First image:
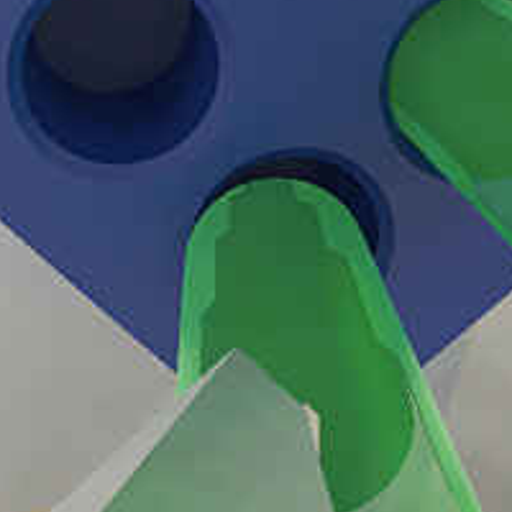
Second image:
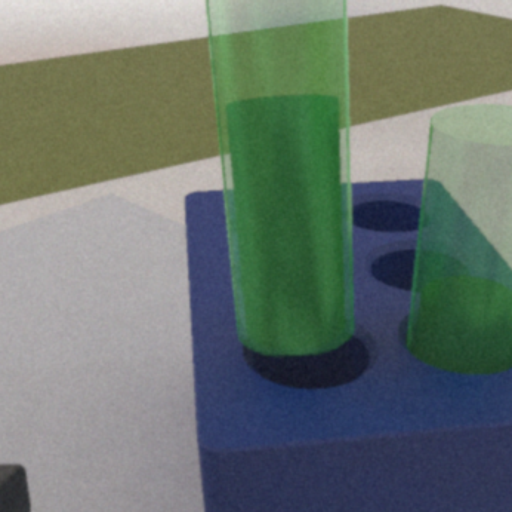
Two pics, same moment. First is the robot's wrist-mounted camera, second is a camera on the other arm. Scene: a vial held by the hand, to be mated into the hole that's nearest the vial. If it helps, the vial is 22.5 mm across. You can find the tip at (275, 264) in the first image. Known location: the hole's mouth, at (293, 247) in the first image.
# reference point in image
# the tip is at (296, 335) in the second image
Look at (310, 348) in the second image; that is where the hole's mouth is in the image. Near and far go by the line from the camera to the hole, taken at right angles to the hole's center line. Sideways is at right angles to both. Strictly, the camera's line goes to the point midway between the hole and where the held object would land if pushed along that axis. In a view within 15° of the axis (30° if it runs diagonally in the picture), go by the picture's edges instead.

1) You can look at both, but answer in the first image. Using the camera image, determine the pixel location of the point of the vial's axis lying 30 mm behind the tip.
(293, 367)

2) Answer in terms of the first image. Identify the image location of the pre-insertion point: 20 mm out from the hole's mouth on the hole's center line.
(331, 322)

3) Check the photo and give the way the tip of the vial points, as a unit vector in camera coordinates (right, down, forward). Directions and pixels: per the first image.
[-0.13, -0.37, 0.92]

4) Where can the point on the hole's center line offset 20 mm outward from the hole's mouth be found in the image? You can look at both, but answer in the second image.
(311, 255)

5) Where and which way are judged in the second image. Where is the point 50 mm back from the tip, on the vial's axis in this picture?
(279, 54)

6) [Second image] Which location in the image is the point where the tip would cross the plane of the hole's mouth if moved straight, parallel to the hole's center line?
(296, 346)

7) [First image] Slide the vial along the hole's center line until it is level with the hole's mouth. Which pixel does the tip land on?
(272, 255)

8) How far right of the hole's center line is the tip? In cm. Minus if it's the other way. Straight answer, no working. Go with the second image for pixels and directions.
-0.28

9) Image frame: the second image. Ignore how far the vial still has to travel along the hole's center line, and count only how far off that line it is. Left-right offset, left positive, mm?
2.8 mm

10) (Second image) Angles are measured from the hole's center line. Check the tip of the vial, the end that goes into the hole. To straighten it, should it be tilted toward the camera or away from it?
Away from it

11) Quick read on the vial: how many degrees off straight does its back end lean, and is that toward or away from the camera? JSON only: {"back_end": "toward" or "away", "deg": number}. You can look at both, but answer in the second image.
{"back_end": "away", "deg": 9}

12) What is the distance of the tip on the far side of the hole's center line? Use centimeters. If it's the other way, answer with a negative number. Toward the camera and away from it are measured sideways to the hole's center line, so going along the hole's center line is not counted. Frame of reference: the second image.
0.07

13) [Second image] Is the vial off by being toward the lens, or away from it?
Away from the lens, 0.7 mm.

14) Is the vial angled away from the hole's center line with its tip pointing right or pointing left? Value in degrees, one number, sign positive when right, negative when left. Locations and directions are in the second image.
3

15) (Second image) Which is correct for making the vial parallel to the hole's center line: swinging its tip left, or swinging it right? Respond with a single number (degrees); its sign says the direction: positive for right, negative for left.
-3
